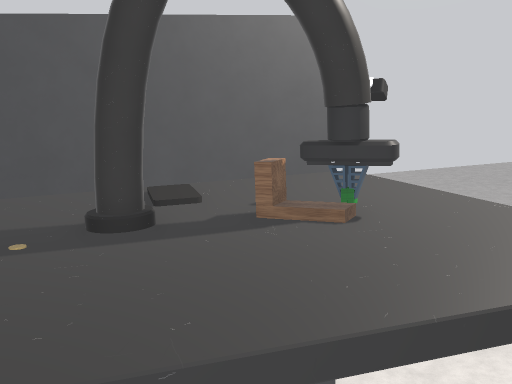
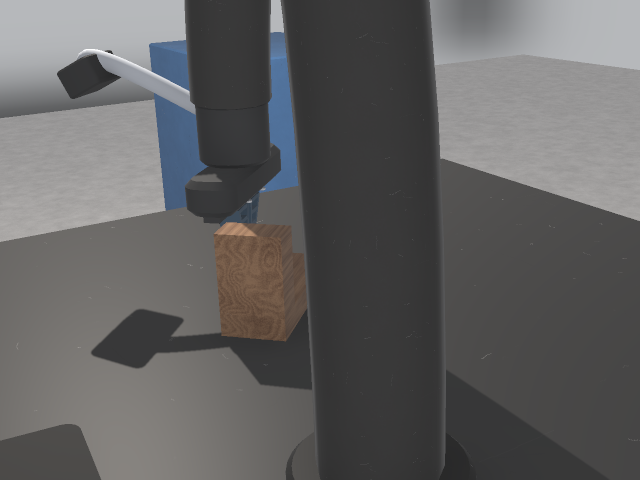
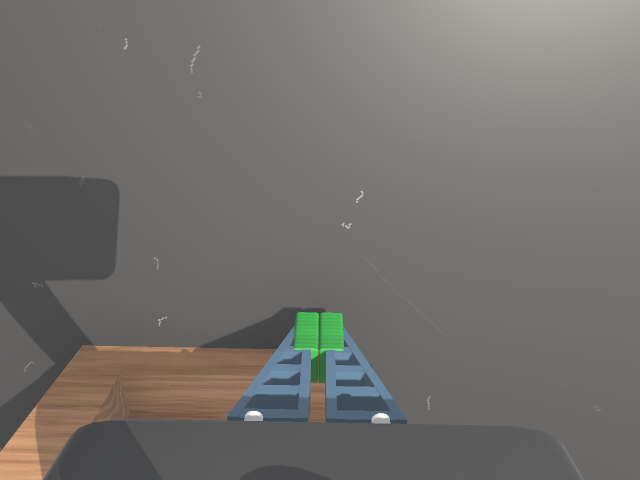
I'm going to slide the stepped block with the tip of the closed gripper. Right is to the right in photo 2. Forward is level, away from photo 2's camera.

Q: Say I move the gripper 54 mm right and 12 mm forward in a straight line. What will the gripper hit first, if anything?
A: The stepped block
